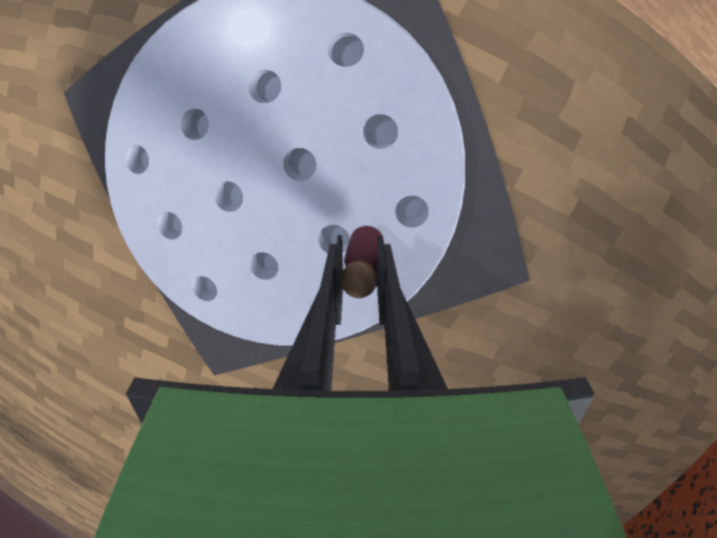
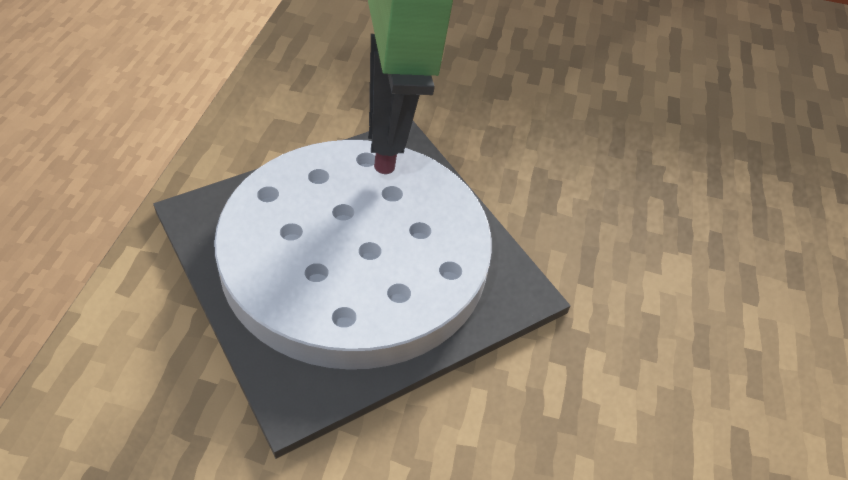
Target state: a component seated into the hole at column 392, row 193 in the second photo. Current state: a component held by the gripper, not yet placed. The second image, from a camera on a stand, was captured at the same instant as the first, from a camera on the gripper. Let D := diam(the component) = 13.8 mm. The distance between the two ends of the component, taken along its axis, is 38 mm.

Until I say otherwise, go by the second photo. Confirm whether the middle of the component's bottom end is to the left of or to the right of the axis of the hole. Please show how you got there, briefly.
Leading end at [384, 167], hole at [392, 193]
Gap along the axis ≈ 9.8 mm
Pushed straight in, it lands at [384, 177]
Its miss has a component of 9.1 px to the left
Scale that way ≈ 1.52 px/mm
Offset = 9.1 / 1.52 = 6.0 mm
=> left

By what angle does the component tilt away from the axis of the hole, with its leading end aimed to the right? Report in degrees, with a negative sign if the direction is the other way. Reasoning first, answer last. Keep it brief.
Leading end at [384, 167]
10 mm back along its center line: [385, 156]
If it were straight, that would be at [385, 156]
The difference has a component of 0.9 px to the right
At about 1.56 px/mm, that's 0.9 / 1.56 = 0.6 mm
Its rear end leans asin(0.6 / 10) = 3° that way, so its leading end points to the left
=> -3

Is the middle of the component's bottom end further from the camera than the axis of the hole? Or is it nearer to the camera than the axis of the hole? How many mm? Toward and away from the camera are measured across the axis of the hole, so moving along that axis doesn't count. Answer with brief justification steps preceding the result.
The second photo: leading end at [384, 167], hole at [392, 193]
The first photo: leading end at [367, 240], hole at [333, 240]
Let g be the gap along the axis, d the offset away from the second photo's camera, and s the offset to the right in the second photo
s ≈ -6.0 mm
In the second photo it looks 16.9 mm out along the axis: 0.69 g + 0.72 d + 0.01 s = 16.9
In the first photo it looks 12.6 mm across the axis (right is positive): 0.98 d + 0.2 s = 12.6
Solving: g = 9.9 mm, d = 14.1 mm
=> further, 14.1 mm
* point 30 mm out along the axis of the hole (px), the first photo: [322, 269]
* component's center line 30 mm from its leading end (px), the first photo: [359, 277]
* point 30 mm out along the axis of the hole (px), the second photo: [394, 160]
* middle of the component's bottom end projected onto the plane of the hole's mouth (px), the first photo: [368, 232]

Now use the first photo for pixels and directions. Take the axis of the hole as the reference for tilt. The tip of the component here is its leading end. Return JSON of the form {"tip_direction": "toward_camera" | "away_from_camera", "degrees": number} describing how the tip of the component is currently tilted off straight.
{"tip_direction": "toward_camera", "degrees": 4}

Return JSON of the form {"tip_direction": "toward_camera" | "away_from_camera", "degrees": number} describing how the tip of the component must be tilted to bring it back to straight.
{"tip_direction": "away_from_camera", "degrees": 4}

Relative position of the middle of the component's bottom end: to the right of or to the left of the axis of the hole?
right
